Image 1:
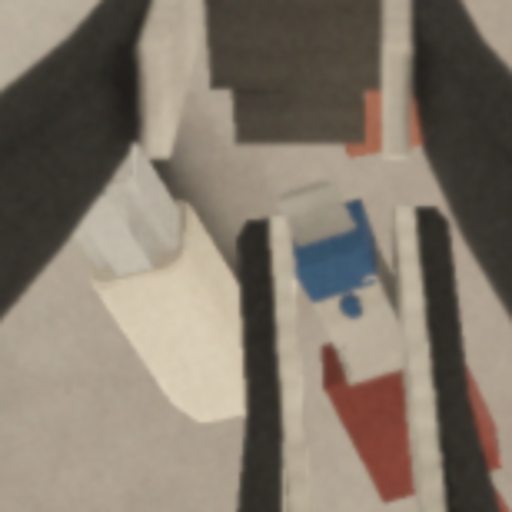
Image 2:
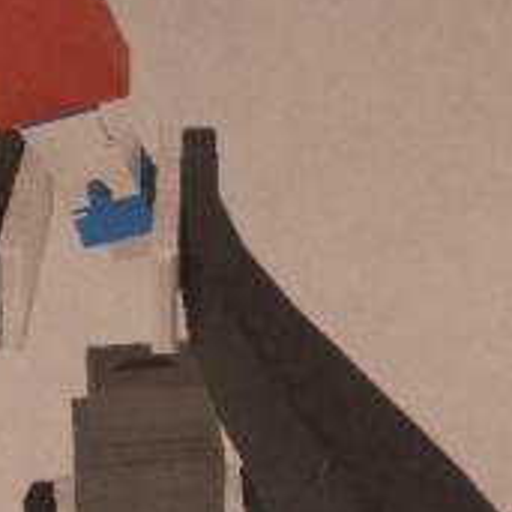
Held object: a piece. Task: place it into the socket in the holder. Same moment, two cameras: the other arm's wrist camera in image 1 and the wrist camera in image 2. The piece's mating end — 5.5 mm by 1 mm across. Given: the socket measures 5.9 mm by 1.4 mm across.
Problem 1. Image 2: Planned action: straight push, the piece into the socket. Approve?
Not yet. Swing the piece's rear end 19 degrees right and 8 degrees farther from the camera, pivoting on its tip. Twist it 6 degrees counterclockwise, as seen from its rear end. Move the piece 2.4 mm closer to the camera. Then slide it straight in.
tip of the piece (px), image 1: (304, 189)
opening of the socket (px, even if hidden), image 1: (301, 120)
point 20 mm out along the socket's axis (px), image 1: (307, 276)
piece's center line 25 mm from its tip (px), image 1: (398, 378)
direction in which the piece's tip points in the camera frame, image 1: [-0.33, -0.81, -0.49]
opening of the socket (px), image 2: (146, 363)
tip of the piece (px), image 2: (144, 251)
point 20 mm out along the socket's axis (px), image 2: (144, 190)
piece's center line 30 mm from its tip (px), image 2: (18, 9)
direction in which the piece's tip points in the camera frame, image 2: [0.30, 0.72, 0.62]
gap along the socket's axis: 11.2 mm
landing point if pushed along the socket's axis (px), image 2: (145, 345)
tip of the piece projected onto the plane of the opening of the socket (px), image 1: (301, 100)
